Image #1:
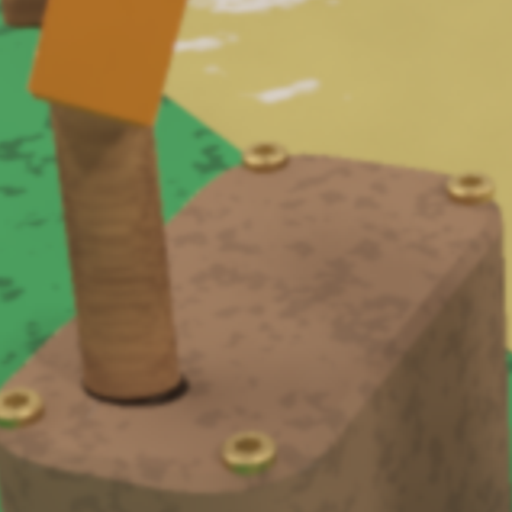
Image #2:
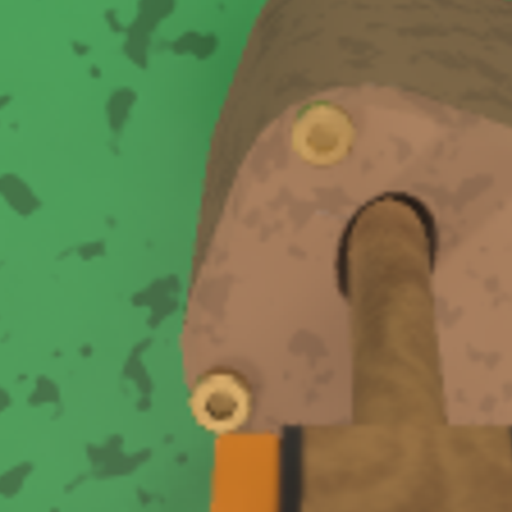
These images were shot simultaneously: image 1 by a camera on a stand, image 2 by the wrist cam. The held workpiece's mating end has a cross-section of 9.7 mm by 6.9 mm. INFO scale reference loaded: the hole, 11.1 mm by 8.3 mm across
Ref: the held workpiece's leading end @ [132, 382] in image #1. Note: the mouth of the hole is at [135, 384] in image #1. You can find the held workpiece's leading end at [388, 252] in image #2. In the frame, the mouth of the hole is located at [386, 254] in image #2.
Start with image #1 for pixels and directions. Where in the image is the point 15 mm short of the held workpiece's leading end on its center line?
[117, 251]

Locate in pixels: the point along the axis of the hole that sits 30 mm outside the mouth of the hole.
[104, 113]

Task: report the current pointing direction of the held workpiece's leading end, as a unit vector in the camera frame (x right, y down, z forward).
[0.04, 0.84, 0.54]

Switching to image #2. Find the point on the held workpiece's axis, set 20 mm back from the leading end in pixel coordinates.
[395, 362]

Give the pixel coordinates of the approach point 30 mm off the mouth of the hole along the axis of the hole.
[398, 431]

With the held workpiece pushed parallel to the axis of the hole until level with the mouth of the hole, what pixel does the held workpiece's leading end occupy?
[388, 251]

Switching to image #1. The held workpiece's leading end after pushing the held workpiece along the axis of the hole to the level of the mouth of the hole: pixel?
[132, 383]

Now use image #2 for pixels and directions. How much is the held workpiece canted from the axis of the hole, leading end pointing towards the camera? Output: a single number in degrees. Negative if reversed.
0

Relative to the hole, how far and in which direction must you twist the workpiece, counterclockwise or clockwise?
Twist it 21° clockwise.
